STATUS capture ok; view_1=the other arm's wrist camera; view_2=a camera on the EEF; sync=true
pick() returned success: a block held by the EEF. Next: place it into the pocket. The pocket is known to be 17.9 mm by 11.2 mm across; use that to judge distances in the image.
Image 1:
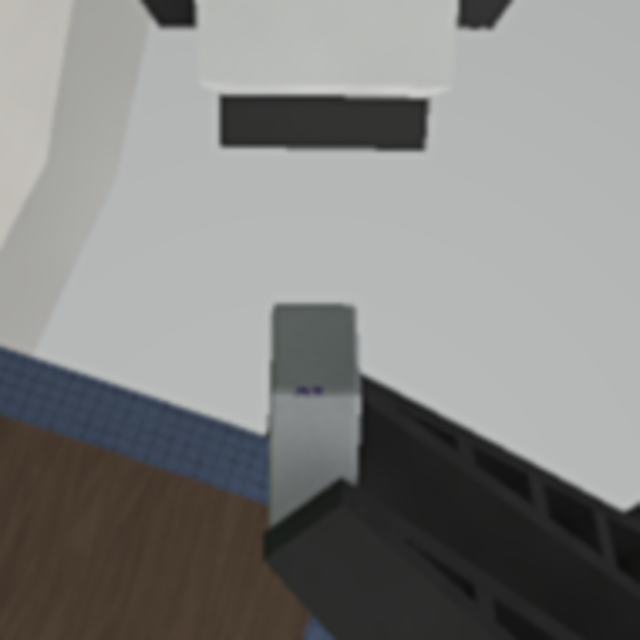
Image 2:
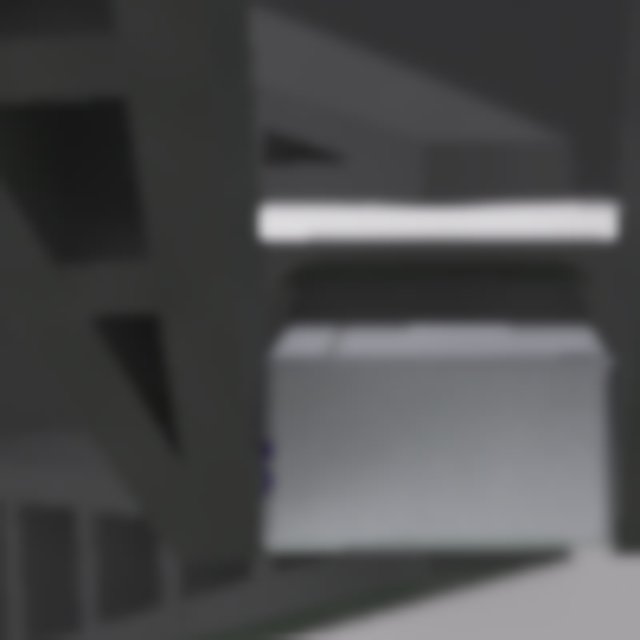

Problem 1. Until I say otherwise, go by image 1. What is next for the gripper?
It's lined up and straight, so slide it straight in.
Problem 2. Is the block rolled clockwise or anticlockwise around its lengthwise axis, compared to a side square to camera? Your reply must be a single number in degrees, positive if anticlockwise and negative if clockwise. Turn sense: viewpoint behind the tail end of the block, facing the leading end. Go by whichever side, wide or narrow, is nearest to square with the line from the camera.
-1
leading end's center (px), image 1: (314, 343)
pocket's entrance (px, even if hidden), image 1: (321, 90)
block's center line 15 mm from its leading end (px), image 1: (311, 458)
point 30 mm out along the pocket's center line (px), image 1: (314, 360)
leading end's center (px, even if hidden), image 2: (438, 410)
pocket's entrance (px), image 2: (438, 369)
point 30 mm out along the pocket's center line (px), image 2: (438, 414)
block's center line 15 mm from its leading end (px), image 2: (438, 440)
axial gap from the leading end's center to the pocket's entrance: 28.0 mm
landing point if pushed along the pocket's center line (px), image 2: (438, 369)
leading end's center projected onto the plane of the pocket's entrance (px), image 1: (321, 90)
